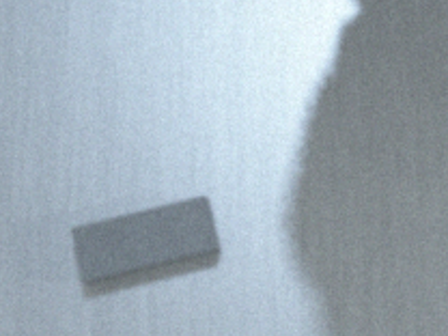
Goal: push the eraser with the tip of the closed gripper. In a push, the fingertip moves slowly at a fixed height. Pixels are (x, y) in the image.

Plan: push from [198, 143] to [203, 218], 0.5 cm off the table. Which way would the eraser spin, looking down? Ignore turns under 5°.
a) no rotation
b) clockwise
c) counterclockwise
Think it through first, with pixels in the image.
In the image, it goes mostly down.
The center of mass is at [147, 240].
The push's line passes right of the center of mass.
Pushing down, right of the center of mass, turns it clockwise.
Answer: b
